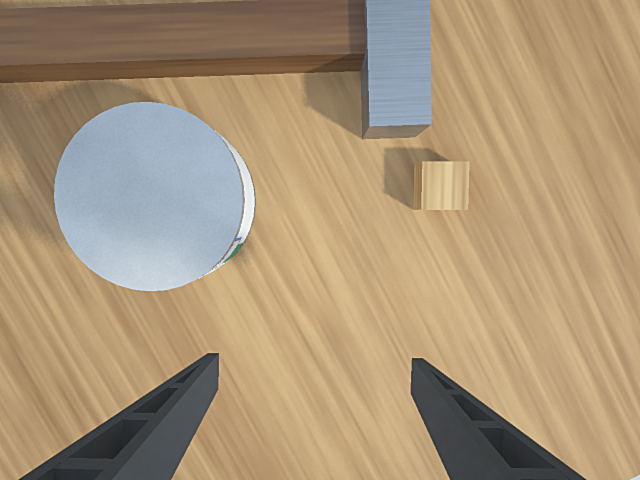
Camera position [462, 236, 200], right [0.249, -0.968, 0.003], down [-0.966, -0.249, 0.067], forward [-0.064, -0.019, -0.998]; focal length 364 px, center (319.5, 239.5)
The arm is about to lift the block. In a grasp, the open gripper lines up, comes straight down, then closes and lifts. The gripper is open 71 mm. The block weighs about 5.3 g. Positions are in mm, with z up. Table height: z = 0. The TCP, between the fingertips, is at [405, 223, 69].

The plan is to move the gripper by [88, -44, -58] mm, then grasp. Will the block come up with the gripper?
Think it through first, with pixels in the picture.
Open fingertips: [372, 181] and [509, 185]
Their height above the table: 11 mm
Way in: clear.
The fingers overlap it by 4 mm from their tips.
Width at the pads: 23 mm
Once gripped, the pads press on it head-on.
Weight: about 5.3 g
Center of mass: [440, 186], 1 mm horizontally from the middle of where it's gripped
The pads can hold that.
Answer: Yes
